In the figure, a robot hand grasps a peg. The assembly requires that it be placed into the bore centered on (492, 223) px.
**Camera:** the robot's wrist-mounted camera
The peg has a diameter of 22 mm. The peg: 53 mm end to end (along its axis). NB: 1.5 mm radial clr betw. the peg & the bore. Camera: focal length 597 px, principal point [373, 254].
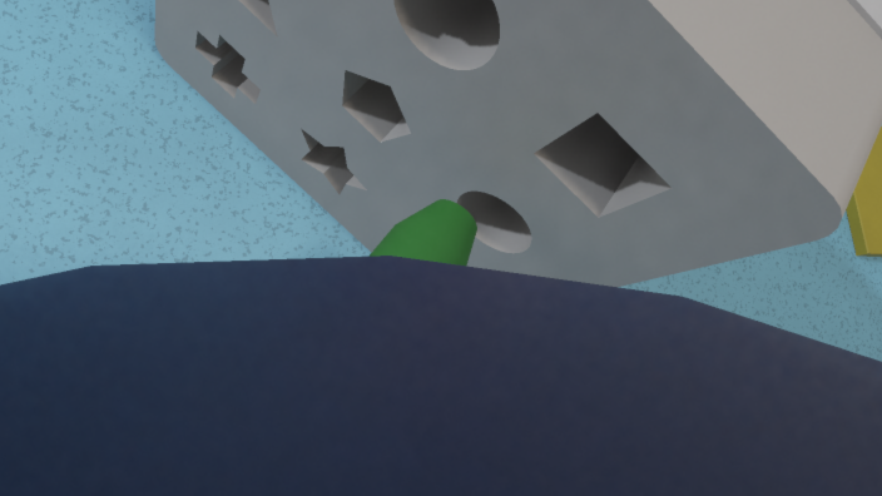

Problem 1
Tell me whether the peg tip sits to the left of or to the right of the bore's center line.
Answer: left
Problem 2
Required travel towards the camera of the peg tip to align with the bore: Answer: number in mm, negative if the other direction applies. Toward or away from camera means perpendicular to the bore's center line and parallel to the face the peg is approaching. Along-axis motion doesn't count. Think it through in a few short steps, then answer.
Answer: Tip at [455, 218], bore at [492, 223]
Gap along the axis ≈ 14.9 mm
Pushed straight in, it lands at [484, 181]
Its miss has a component of 28.9 px nearer to the camera
Scale that way ≈ 1.98 px/mm
Offset = 28.9 / 1.98 = 14.6 mm
Final answer: -14.6
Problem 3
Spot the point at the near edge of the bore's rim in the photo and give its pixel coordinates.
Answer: [508, 204]
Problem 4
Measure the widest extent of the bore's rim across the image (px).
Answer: 86
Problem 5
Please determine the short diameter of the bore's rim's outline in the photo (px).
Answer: 46
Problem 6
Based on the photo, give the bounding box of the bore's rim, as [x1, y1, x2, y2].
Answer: [456, 191, 531, 253]
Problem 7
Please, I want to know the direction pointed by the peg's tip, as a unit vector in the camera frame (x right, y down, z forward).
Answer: [0.59, -0.71, 0.39]
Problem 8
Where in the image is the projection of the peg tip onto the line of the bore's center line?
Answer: [465, 259]
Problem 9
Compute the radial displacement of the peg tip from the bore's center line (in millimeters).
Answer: 17.2
